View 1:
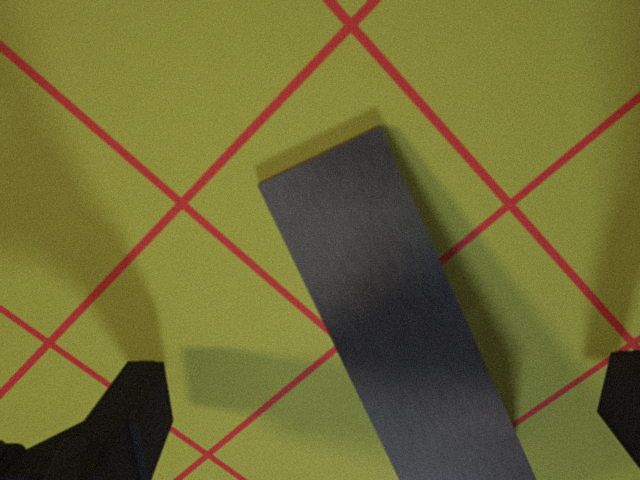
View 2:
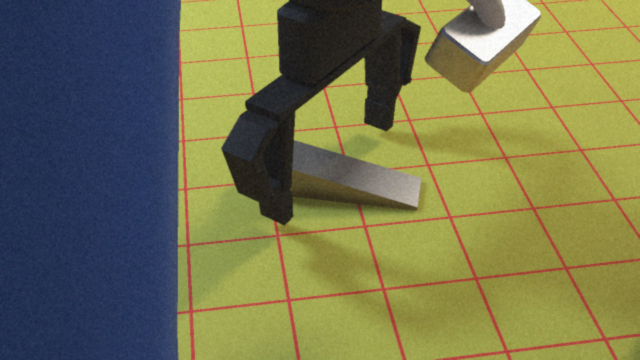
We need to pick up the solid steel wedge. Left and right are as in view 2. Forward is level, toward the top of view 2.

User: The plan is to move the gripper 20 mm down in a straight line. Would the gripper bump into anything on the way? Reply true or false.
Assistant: true
